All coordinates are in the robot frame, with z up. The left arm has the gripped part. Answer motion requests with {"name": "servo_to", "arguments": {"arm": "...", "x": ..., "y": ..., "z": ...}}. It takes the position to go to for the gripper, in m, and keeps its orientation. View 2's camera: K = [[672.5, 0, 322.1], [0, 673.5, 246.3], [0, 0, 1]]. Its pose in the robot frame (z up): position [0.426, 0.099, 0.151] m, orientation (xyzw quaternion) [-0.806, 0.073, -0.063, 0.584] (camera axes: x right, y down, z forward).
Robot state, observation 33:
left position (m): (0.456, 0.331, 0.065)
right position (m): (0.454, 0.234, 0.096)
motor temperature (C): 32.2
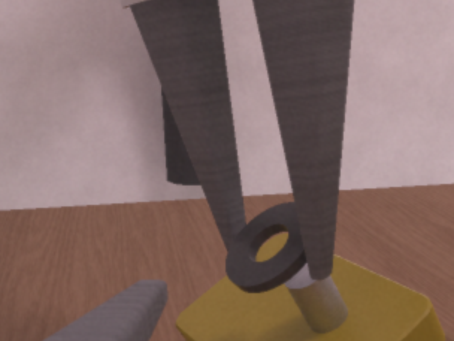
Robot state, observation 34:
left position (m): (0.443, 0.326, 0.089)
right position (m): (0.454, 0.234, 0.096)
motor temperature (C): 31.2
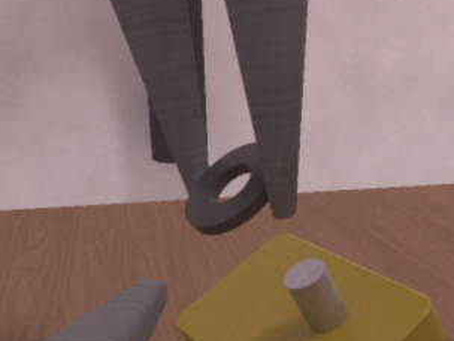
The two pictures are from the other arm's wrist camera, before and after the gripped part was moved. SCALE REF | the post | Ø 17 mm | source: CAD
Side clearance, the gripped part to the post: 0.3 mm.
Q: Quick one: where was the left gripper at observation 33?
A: (0.456, 0.331, 0.065)
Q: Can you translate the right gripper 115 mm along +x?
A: {"name": "servo_to", "arguments": {"arm": "right", "x": 0.569, "y": 0.234, "z": 0.096}}
